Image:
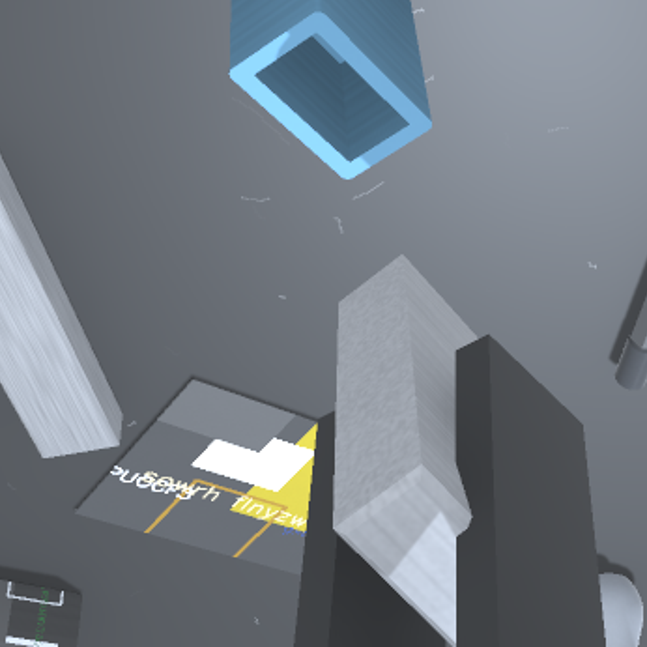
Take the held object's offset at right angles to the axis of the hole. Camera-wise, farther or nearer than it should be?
Farther
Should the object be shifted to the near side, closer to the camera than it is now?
Yes
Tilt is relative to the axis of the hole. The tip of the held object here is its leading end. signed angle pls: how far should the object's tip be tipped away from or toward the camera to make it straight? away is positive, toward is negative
-21.8°
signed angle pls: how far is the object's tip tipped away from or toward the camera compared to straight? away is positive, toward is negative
+21.8°
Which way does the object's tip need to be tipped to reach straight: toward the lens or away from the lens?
Toward the lens, by 21.8°.
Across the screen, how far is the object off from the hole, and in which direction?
8.2 mm to the right
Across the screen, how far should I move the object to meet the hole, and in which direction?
8.2 mm to the left
